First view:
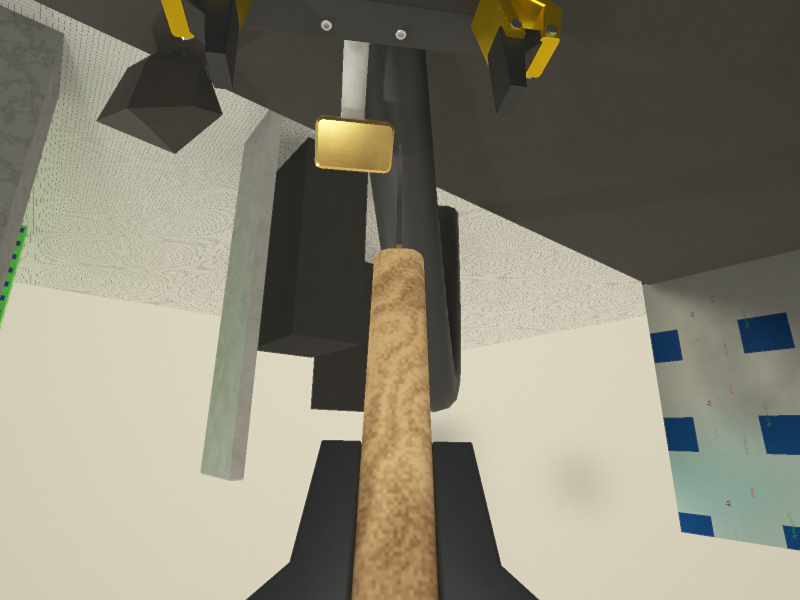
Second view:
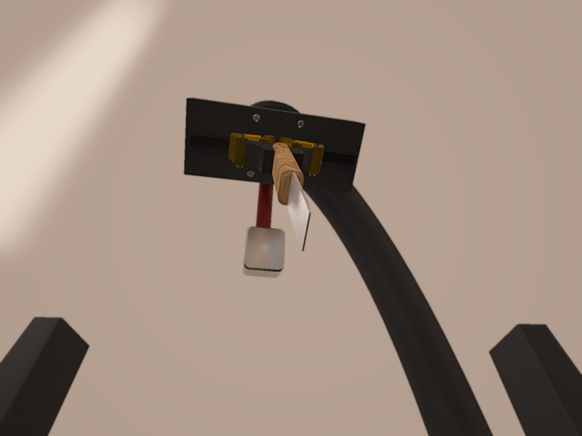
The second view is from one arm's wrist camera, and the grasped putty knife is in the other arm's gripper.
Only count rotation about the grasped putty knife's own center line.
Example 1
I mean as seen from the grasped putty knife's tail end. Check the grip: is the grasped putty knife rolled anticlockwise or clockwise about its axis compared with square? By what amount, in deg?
0 degrees
